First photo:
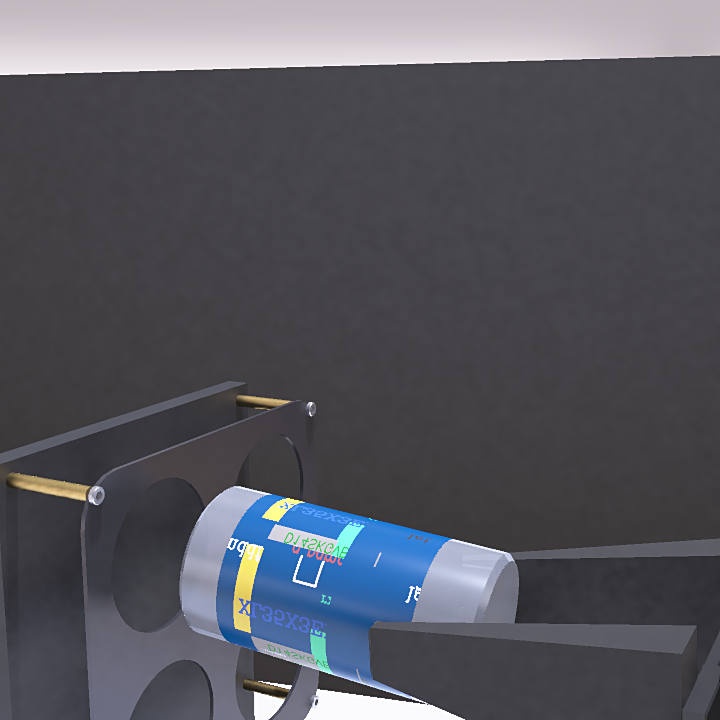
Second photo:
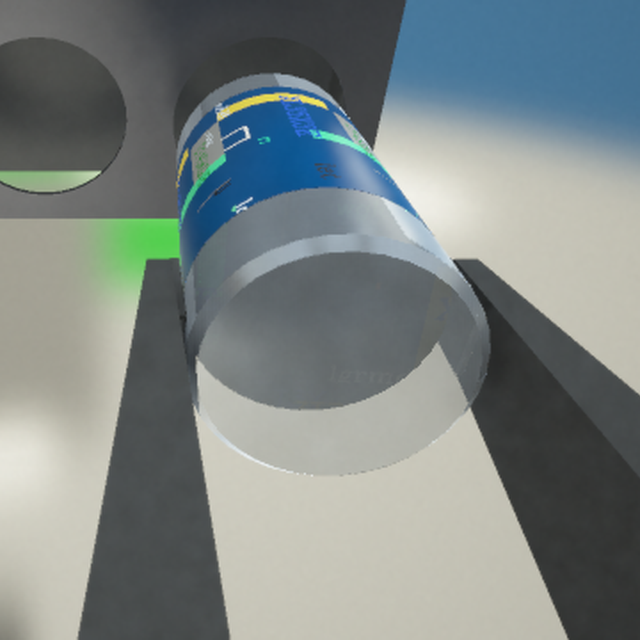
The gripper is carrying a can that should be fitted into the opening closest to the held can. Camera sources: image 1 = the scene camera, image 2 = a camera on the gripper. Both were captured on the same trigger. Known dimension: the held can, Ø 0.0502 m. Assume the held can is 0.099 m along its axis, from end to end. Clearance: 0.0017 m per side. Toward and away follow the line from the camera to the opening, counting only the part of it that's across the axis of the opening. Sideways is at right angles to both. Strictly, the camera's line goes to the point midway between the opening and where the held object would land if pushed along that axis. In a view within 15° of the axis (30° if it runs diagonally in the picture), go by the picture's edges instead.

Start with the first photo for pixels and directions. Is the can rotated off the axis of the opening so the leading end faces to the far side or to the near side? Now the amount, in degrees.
near side, 6°

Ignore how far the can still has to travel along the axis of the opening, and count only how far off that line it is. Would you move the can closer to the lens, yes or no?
Yes

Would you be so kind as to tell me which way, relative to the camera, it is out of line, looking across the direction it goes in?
Away from the camera
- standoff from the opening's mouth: 21 mm
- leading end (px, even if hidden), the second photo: (263, 156)
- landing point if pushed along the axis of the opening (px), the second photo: (250, 125)
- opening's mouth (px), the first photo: (162, 554)
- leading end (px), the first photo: (217, 557)
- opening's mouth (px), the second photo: (258, 120)
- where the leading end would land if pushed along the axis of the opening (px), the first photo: (166, 547)
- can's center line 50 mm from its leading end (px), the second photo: (290, 237)
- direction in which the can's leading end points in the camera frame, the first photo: [-0.91, -0.17, 0.37]
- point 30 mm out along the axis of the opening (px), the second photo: (278, 166)
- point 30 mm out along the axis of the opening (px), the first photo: (235, 569)

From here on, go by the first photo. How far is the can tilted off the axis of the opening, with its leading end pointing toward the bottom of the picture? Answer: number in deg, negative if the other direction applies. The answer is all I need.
-4

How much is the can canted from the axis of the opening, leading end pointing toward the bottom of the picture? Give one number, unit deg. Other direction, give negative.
-4
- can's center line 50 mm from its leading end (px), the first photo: (351, 595)
